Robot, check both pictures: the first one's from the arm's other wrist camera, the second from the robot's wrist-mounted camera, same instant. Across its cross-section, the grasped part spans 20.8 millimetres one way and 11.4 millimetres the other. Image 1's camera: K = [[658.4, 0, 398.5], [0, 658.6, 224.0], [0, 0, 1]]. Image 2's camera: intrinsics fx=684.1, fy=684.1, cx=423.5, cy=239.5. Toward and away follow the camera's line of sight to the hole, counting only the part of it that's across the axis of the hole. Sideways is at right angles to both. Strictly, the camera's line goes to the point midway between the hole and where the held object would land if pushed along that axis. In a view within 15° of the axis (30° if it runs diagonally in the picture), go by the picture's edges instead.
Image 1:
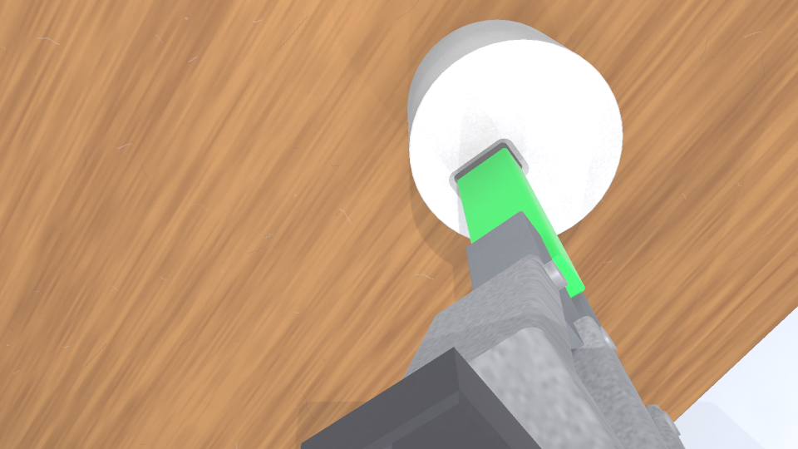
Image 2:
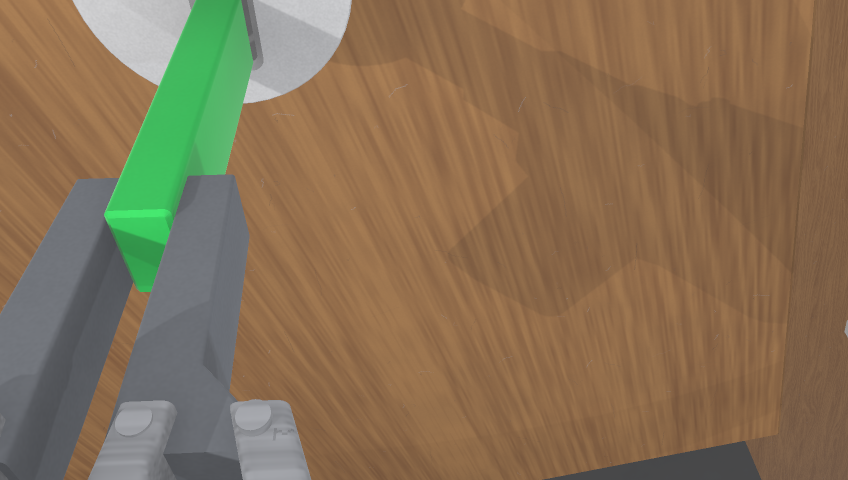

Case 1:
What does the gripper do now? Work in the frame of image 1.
It's lined up and straight, so guide it straight in.
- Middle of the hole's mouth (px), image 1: [488, 174]
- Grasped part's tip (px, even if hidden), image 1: [489, 175]
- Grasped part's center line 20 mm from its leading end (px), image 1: [496, 196]
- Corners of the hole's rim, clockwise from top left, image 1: [452, 179], [504, 142], [525, 170], [473, 206]
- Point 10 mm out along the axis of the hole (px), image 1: [492, 184]
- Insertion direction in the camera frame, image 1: [0.00, -0.39, 0.92]
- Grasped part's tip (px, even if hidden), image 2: [226, 30]
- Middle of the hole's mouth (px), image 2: [226, 28]
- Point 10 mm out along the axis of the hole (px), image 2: [220, 46]
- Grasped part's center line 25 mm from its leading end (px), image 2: [210, 78]
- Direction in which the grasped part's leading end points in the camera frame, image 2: [-0.05, -0.70, 0.72]
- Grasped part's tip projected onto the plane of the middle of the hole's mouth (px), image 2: [227, 28]
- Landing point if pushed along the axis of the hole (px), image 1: [488, 174]
